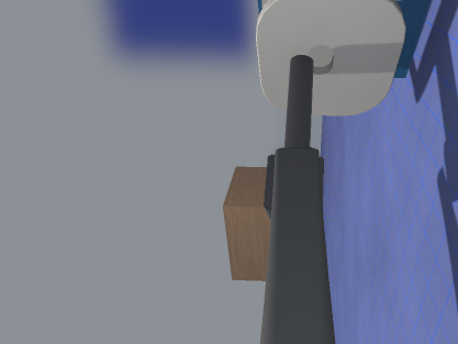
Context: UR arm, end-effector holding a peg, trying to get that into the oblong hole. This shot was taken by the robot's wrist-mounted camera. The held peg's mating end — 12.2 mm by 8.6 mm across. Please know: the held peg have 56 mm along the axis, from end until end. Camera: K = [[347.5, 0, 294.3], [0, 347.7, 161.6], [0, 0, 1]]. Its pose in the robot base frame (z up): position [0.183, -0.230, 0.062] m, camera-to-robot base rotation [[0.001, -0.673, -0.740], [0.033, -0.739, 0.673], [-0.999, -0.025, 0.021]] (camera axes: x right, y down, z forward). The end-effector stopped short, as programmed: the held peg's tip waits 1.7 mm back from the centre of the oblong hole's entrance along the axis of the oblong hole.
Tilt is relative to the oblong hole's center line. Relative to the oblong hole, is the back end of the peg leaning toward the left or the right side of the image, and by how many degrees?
Toward the left side, 2 degrees
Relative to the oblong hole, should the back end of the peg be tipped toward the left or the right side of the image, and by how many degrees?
Toward the right side, 2 degrees
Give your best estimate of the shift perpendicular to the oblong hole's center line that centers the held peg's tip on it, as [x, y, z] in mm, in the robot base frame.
[1.0, -0.1, -6.6]
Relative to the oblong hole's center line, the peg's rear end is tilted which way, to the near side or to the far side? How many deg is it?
far side, 15°
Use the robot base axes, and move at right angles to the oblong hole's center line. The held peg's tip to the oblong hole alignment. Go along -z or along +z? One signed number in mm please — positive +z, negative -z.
-6.6
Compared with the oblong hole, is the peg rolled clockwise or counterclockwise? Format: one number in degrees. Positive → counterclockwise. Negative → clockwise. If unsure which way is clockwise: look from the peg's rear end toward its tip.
0
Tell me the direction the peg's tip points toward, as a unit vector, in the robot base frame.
[0.37, 0.93, -0.02]
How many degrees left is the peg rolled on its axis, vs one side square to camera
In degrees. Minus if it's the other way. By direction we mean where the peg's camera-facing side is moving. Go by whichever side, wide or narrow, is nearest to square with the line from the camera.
2
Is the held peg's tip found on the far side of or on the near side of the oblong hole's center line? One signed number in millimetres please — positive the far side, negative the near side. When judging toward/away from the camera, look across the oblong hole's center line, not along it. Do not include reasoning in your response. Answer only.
0.9
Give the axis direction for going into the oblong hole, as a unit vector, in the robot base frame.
[0.12, 0.99, 0.00]
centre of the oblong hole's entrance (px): x=320, y=60
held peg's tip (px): x=301, y=65
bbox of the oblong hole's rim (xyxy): [306, 45, 333, 74]
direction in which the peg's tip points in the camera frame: [0.05, -0.94, 0.35]
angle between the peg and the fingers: 15°
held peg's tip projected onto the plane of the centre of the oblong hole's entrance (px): x=302, y=62
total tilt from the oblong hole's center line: 15°
